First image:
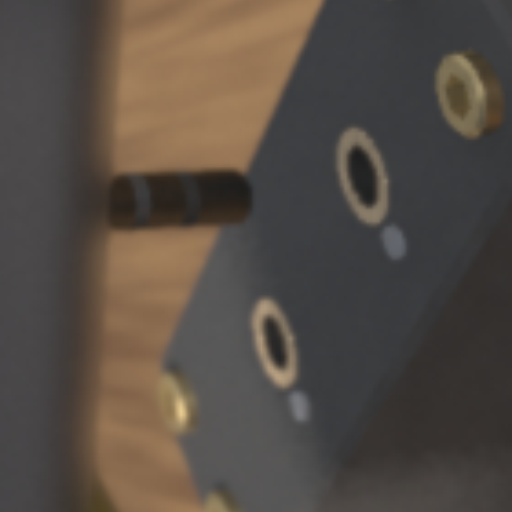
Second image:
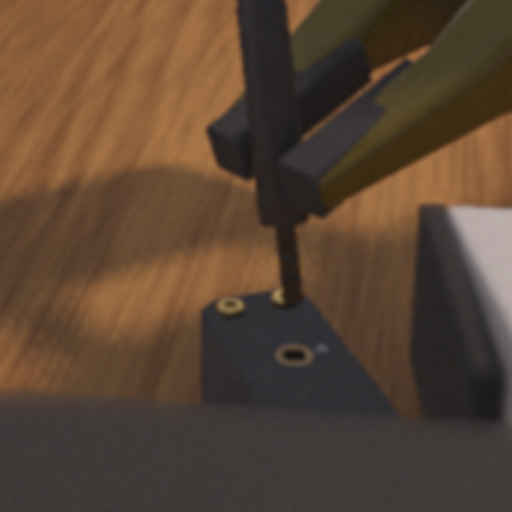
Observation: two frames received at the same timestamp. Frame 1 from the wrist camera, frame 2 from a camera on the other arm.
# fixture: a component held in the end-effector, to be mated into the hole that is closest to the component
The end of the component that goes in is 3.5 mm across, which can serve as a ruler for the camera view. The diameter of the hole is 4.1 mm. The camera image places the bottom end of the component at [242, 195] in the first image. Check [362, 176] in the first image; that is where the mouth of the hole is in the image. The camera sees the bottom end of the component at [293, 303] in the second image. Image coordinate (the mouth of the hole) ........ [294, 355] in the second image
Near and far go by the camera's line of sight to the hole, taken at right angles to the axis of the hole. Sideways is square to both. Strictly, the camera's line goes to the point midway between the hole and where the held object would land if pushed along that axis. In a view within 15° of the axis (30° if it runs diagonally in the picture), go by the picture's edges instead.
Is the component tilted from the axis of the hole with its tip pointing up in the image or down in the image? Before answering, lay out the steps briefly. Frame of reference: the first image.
Tip at [242, 195]
10 mm back along its center line: [104, 202]
If it were straight, that would be at [98, 225]
The difference has a component of 21.3 px up in the image
At about 17.02 px/mm, that's 21.3 / 17.02 = 1.3 mm
Its rear end leans asin(1.3 / 10) = 7° that way, so its tip points down in the image
Answer: down
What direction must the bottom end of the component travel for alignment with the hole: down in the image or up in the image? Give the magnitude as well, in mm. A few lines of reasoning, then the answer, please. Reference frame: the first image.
Tip at [242, 195], hole at [362, 176]
Gap along the axis ≈ 9.1 mm
Pushed straight in, it lands at [366, 170]
Its miss has a component of 4.9 px up in the image
Scale that way ≈ 16.11 px/mm
Offset = 4.9 / 16.11 = 0.3 mm
Answer: 0.3 mm down
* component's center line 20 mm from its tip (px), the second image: [280, 183]
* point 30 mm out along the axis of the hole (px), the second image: [295, 187]
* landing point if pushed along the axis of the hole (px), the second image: [293, 352]
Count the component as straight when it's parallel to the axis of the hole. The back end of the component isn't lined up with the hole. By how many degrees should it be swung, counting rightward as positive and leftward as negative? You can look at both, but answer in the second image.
+6°
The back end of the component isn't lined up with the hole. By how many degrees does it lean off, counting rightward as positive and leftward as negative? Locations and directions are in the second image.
-6°
